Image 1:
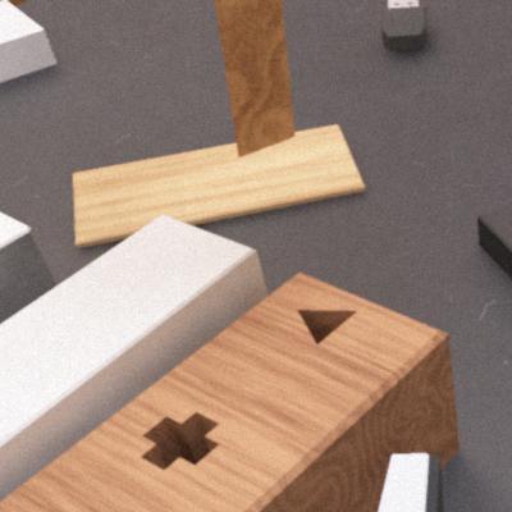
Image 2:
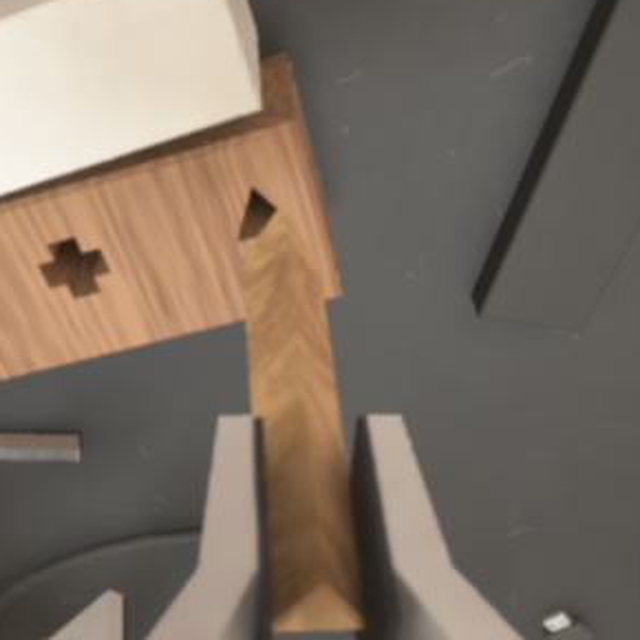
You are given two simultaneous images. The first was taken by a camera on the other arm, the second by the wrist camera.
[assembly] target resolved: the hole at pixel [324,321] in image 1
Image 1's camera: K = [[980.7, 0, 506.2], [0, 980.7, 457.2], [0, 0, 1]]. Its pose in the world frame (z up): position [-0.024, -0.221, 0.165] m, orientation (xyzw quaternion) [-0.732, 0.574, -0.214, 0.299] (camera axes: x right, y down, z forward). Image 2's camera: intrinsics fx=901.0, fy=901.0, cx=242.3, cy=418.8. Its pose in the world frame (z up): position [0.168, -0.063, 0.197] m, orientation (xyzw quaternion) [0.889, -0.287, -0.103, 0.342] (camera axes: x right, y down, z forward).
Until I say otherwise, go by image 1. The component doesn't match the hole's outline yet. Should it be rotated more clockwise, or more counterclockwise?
It should be rotated more counterclockwise.
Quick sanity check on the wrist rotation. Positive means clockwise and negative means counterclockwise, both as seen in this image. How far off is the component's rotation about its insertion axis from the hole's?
16.5°
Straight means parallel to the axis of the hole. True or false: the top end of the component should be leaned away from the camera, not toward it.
True
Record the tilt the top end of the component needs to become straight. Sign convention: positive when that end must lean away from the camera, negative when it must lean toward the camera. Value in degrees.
7.2°
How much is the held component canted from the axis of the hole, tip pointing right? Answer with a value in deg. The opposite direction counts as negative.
-4.9
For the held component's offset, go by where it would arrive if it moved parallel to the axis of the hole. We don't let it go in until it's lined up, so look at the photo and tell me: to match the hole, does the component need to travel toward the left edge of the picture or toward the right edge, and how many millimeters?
Toward the right edge, 5.0 mm
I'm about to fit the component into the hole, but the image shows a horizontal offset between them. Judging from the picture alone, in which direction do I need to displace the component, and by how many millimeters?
Right, 5.0 mm.
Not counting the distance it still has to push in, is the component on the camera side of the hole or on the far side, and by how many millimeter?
On the far side, 15.1 mm.
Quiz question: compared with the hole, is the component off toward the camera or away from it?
Away from it
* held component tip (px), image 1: (257, 140)
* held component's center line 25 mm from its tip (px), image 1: (241, 15)
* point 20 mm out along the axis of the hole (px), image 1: (306, 240)
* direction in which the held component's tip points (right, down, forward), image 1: [-0.09, 0.61, 0.79]
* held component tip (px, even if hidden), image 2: (280, 237)
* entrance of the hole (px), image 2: (262, 218)
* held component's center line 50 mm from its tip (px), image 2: (307, 493)
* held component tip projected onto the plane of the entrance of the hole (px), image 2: (272, 143)
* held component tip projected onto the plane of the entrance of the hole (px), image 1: (291, 284)
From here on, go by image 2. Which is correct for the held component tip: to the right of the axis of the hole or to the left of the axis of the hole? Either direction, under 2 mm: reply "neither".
right
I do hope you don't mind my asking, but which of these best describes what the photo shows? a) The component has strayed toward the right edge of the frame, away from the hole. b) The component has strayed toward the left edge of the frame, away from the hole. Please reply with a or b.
a
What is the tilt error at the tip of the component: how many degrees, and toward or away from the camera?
8.7° toward the camera
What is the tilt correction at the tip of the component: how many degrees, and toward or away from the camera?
8.7° away from the camera
